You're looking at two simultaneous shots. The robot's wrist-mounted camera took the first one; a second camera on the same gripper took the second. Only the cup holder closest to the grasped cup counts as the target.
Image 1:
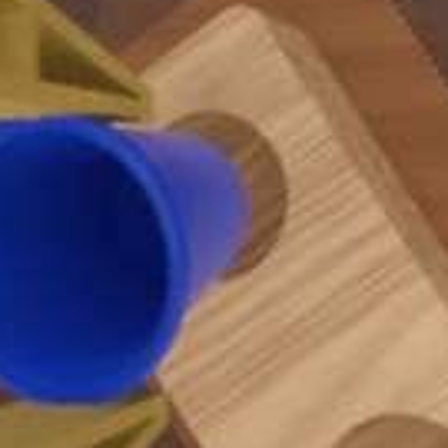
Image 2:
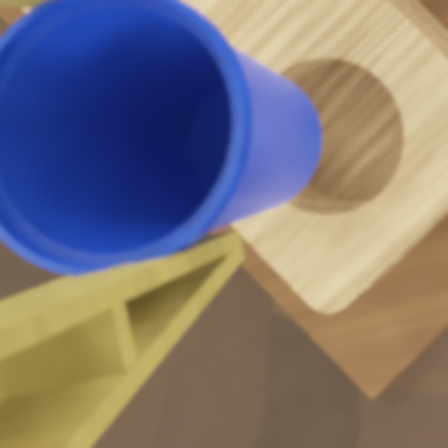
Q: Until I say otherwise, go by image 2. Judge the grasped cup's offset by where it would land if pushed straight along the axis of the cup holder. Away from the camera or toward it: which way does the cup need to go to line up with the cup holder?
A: toward
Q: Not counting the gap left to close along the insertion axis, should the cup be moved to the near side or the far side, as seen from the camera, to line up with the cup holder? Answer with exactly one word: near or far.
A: near
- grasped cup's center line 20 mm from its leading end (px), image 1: (119, 233)
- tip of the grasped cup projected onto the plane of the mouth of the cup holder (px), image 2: (303, 131)
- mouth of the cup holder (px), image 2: (326, 136)
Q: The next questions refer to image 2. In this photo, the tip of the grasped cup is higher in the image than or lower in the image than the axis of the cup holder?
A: higher
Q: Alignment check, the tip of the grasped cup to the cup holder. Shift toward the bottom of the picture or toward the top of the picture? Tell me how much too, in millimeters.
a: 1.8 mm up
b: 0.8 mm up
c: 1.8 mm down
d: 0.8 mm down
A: c
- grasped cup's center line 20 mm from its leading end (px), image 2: (187, 135)
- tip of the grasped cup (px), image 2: (253, 141)
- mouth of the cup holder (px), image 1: (208, 197)
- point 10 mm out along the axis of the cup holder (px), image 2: (306, 141)
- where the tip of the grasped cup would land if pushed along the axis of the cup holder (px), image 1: (230, 207)
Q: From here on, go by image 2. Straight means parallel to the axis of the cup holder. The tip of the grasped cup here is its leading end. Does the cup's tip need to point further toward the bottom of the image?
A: No
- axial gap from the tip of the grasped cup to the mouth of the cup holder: 21.1 mm
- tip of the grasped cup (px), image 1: (178, 209)
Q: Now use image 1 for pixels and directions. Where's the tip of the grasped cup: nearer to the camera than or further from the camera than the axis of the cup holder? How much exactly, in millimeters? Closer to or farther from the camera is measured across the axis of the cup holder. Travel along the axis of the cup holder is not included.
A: 4.0 mm nearer
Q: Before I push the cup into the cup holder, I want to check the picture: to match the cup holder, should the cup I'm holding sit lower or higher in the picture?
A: higher
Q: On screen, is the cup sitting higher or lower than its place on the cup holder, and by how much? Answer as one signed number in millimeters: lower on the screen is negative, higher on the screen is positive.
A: -1.8 mm
